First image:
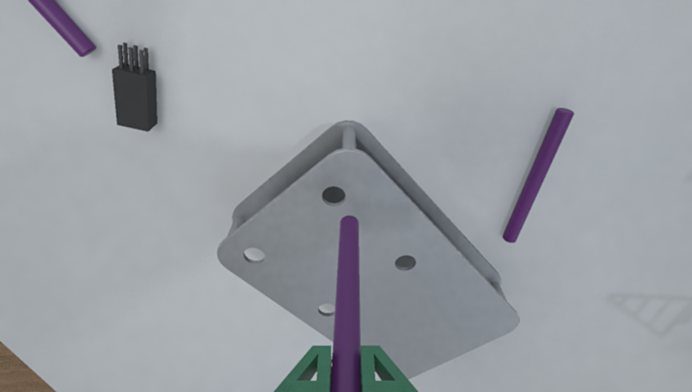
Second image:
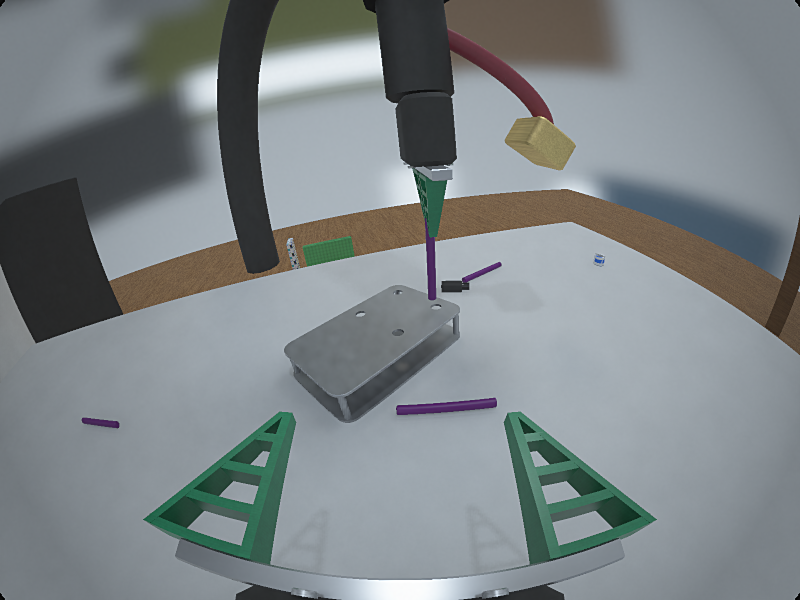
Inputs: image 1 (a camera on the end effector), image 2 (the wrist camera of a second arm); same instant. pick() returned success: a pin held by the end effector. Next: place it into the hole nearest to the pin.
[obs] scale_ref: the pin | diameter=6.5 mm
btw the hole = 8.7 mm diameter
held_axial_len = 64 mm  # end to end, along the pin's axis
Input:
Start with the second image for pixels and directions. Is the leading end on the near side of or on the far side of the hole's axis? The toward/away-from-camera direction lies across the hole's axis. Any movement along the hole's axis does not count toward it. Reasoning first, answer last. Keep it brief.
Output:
The second image: leading end at (432, 298), hole at (436, 306)
The first image: leading end at (349, 222), hole at (333, 196)
Let g be the gap along the axis, d the offset away from the second image's camera, and s the offset to the right in the second image
s ≈ -2.6 mm
In the second image it looks 6.2 mm out along the axis: 0.86 g + 0.52 d = 6.2
In the first image it looks 5.8 mm across the axis (right is positive): -1.0 d + 0.08 s = 5.8
Solving: g = 10.8 mm, d = -6.0 mm
So: Near side

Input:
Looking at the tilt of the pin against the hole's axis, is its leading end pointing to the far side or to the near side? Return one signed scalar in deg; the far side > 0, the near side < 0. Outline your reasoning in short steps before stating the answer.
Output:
If it were straight, the pin would be seen about 60° from end-on
It's seen about 62° from end-on
Its back end leans 62 - 60 = 2° to the far side, so its leading end points to the near side
So: -2

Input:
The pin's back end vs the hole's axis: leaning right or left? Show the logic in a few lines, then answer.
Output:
Leading end at (432, 298)
30 mm back along its center line: (431, 262)
If it were straight, that would be at (429, 263)
The difference has a component of 1.2 px right
At about 1.37 px/mm, that's 1.2 / 1.37 = 0.9 mm
Its back end leans asin(0.9 / 30) = 2° that way, so its leading end points left
So: Right
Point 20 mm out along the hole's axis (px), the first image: (332, 231)
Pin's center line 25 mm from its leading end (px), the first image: (348, 273)
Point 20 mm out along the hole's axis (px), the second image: (434, 284)
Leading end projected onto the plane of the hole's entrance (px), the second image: (433, 310)
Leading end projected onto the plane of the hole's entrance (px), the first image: (349, 204)

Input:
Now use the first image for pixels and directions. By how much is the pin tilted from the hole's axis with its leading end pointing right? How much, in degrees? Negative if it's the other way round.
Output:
1

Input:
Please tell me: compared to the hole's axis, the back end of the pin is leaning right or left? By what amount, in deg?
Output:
1° left
